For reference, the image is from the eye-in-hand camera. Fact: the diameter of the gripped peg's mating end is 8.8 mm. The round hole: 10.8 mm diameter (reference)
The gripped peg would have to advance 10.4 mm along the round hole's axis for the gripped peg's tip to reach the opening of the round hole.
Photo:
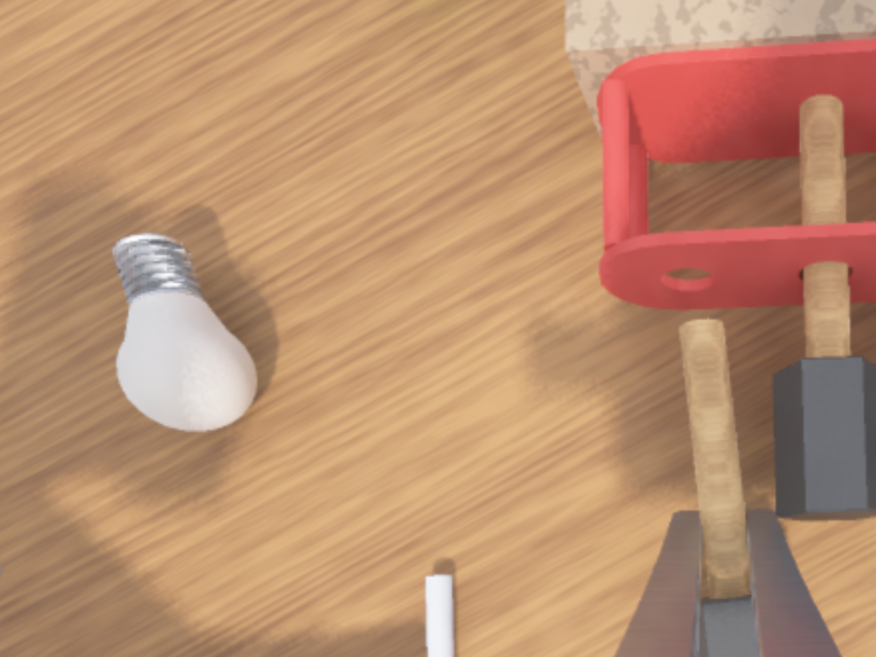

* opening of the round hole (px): (688, 279)
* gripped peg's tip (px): (701, 326)
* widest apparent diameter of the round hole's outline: 54 px
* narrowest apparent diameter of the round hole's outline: 22 px
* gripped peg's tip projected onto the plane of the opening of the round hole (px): (700, 275)
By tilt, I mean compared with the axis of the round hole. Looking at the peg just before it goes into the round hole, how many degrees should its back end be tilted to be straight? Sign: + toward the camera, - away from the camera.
+2.3°
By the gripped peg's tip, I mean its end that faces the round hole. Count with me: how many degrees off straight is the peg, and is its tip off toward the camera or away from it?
2.3 degrees, toward the camera.
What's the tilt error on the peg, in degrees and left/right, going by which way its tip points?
5.4° left
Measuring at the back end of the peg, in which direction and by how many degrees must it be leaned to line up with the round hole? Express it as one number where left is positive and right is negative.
+5.4°
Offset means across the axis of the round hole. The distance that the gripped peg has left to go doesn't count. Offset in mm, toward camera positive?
2.2 mm
